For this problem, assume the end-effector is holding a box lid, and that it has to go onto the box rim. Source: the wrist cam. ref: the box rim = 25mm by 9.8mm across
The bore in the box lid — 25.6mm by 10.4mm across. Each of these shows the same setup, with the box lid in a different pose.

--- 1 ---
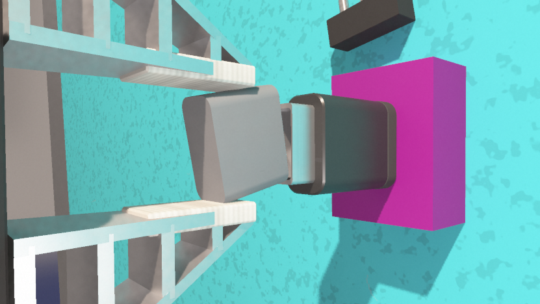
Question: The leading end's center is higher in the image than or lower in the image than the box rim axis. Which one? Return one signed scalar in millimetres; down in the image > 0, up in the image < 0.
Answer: -3.0
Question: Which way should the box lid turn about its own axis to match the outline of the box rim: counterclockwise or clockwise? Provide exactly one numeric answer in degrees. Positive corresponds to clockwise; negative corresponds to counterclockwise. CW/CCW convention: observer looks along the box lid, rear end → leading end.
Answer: -4
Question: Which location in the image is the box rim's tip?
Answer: (281, 144)

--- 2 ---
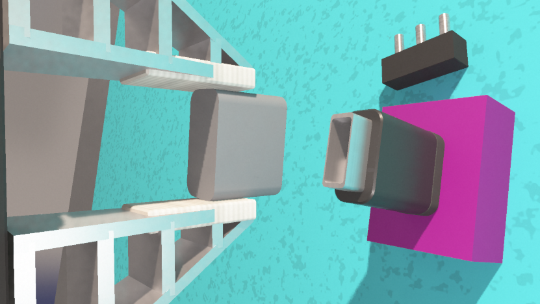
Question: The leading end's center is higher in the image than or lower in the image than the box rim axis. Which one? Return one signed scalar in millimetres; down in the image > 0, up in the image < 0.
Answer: 4.3
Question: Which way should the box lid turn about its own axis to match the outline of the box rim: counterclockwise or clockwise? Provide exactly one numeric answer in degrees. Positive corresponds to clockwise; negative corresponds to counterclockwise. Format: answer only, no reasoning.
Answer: -6
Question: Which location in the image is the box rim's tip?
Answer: (337, 150)

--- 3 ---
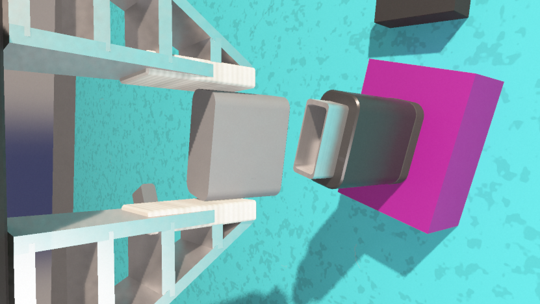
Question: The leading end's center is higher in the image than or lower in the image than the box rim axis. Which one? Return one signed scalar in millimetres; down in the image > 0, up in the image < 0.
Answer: 2.2
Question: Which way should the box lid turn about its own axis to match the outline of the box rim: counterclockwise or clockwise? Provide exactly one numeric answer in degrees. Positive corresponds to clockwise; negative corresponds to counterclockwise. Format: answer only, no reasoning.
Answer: 5
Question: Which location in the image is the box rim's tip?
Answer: (310, 139)

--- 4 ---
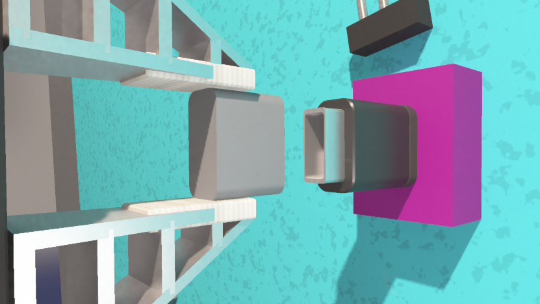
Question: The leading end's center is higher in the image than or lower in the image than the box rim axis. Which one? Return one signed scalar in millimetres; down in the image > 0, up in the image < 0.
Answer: 0.0
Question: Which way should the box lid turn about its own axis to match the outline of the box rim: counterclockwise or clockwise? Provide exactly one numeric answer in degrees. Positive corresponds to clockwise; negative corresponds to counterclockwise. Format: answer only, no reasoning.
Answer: 0
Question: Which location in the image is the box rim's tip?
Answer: (314, 145)

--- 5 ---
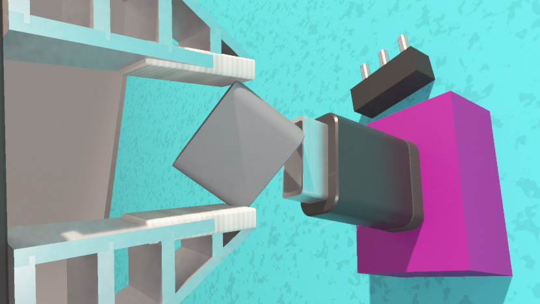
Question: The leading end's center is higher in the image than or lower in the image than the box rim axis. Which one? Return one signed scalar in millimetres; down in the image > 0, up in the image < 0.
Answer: 5.7
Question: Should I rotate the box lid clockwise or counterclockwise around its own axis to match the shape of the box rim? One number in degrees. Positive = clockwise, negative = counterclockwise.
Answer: -41
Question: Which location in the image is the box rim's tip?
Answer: (293, 156)

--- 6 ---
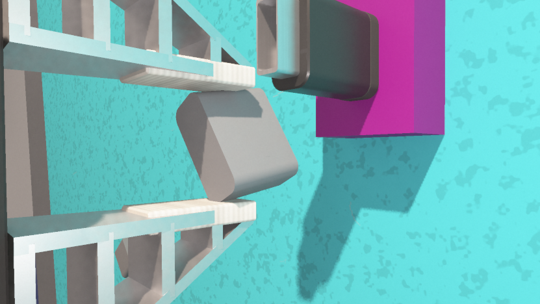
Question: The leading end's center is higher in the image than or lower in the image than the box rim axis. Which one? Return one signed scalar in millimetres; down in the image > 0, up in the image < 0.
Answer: 30.8
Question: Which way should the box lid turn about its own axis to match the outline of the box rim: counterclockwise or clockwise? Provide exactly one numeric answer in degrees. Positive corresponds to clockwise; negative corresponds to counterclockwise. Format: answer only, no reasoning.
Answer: 26
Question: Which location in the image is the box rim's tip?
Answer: (266, 34)

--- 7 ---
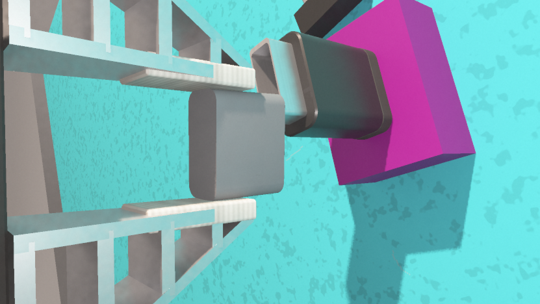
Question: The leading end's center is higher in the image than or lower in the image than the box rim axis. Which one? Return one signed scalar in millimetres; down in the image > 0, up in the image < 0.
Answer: 18.8
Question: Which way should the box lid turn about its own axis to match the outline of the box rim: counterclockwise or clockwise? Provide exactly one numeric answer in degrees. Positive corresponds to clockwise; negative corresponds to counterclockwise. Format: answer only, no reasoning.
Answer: -20
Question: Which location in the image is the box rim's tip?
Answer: (265, 80)

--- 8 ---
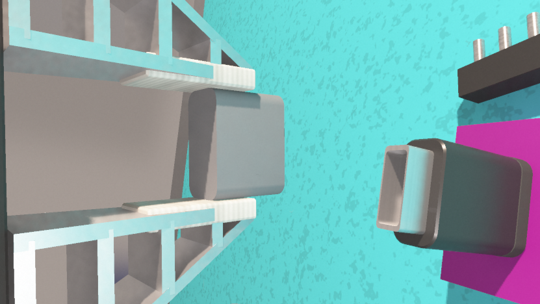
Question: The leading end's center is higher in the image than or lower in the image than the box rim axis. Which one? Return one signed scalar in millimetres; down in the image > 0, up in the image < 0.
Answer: -5.4
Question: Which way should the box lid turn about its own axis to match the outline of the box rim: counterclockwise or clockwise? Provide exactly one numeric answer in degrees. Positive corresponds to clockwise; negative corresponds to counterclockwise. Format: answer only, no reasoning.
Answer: 0
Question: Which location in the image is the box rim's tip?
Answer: (392, 187)
